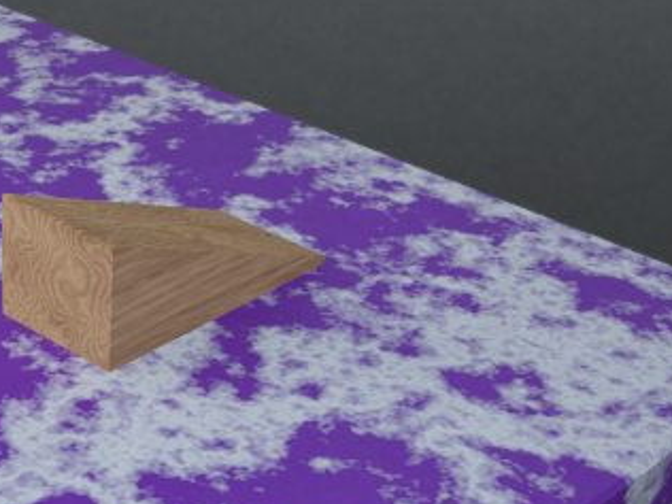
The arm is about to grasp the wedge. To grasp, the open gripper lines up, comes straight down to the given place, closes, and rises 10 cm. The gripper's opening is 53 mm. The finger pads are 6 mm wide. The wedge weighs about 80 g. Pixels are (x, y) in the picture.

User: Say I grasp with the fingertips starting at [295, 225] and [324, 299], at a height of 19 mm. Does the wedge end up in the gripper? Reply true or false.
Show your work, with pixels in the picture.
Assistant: Way in: clear.
Between the pads: nothing. They close 8 mm short of it.
Answer: false
